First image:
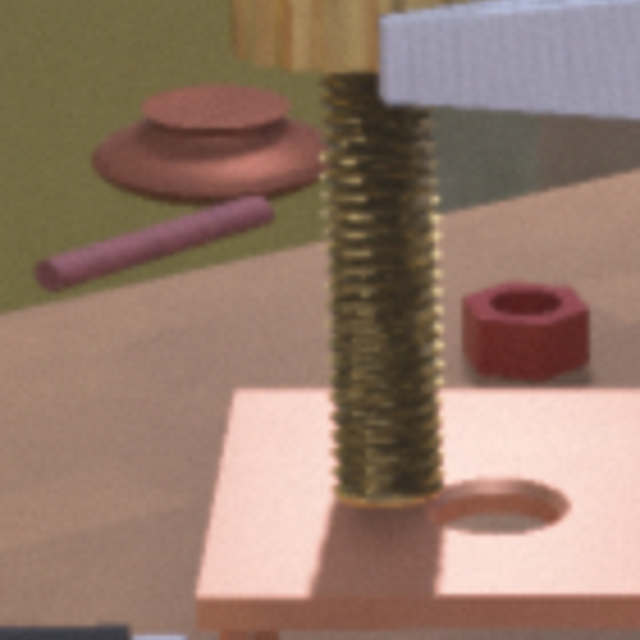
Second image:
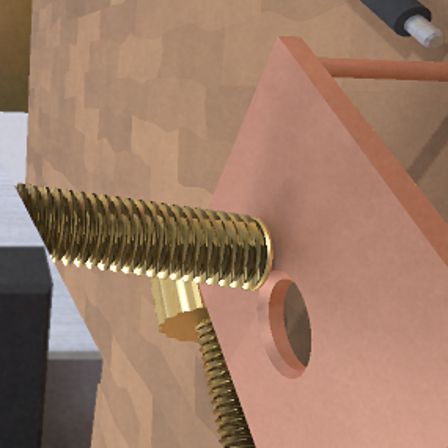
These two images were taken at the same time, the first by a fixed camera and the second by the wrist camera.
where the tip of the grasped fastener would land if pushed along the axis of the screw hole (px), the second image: (258, 253)
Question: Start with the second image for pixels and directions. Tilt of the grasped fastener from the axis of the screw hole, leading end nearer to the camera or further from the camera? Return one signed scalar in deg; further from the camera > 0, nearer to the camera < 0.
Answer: 4
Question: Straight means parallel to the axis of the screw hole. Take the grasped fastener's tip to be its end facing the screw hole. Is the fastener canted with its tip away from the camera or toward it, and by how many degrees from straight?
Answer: Tip away from the camera, 4°
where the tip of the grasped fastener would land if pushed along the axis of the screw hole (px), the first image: (388, 498)
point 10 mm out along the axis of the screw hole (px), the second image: (242, 321)
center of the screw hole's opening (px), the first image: (497, 506)
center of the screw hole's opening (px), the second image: (282, 323)
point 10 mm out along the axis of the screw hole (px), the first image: (498, 450)
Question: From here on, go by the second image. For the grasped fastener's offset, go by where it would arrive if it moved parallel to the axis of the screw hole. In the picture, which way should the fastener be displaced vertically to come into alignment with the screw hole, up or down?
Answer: Down
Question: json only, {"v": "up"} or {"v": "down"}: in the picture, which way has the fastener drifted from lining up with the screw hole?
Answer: {"v": "up"}
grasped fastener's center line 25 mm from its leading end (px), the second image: (162, 240)
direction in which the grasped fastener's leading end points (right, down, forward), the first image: [0.02, 0.99, 0.11]
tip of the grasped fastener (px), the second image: (253, 253)
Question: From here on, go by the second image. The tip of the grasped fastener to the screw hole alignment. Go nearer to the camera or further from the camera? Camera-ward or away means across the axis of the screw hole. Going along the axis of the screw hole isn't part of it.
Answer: nearer
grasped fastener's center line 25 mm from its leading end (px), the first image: (384, 348)
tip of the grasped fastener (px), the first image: (388, 492)
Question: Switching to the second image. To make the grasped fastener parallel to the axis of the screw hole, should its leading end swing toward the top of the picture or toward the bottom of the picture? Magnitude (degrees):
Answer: 6° up
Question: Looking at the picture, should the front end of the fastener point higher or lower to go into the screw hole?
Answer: higher
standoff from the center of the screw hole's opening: 1 mm
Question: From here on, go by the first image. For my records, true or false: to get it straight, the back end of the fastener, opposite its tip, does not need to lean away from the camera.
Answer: True
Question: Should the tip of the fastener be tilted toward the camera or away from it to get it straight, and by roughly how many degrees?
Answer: Away from the camera, 7°
